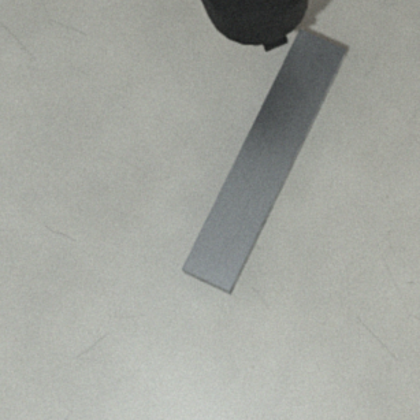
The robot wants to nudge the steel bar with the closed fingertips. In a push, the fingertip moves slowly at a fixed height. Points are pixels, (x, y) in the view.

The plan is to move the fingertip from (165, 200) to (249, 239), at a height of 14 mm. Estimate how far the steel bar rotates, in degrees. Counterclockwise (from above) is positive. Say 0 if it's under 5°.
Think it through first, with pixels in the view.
In the view, it goes mostly right.
The center of mass is at (265, 160).
The push's line passes below the center of mass.
Pushing right, below the center of mass, turns it counterclockwise.
Answer: 23
